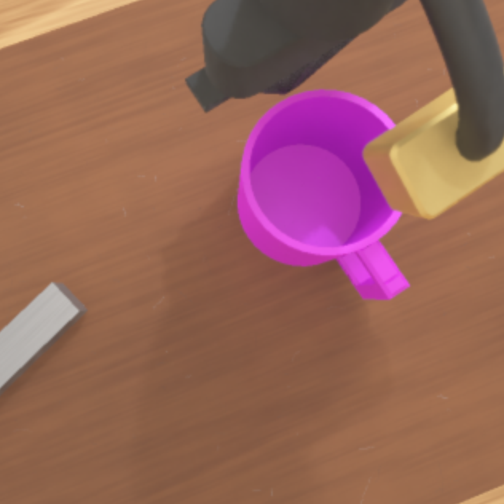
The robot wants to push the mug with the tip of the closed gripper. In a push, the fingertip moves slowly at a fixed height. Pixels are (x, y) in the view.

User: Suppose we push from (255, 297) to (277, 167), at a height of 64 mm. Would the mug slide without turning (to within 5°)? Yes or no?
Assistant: No
